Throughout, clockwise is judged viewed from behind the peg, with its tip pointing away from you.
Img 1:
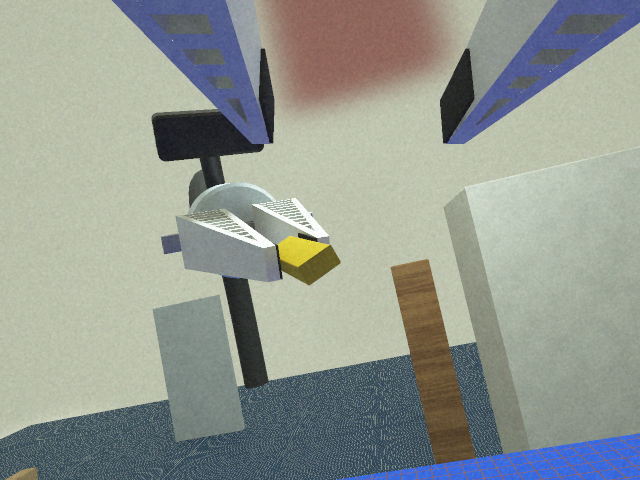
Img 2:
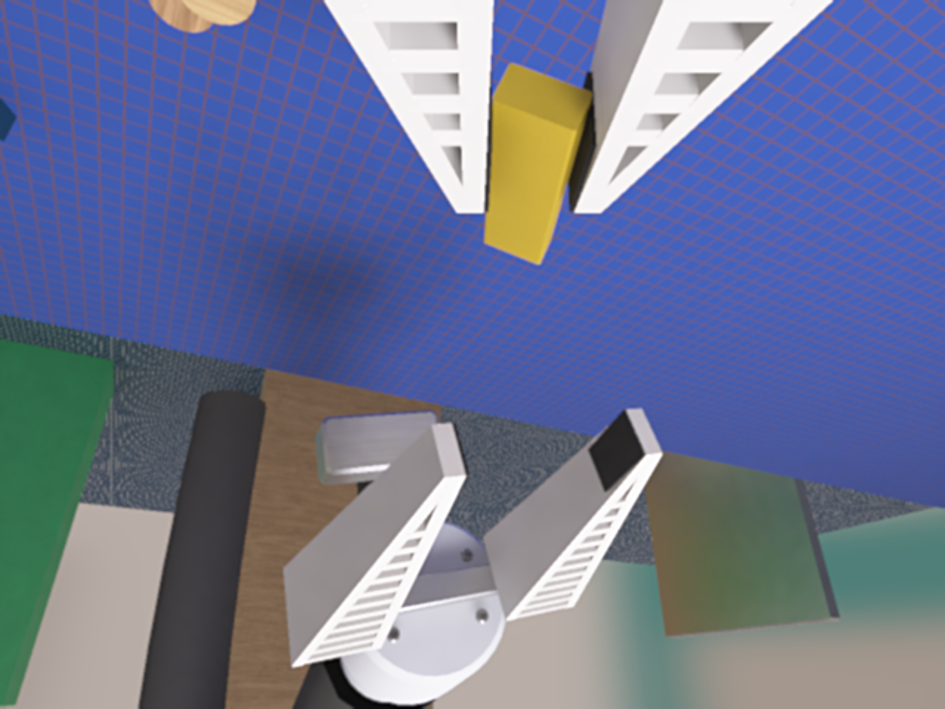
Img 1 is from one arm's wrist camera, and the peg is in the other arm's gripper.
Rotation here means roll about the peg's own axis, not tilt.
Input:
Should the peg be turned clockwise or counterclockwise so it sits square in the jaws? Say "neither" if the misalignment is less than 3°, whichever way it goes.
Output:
Counterclockwise
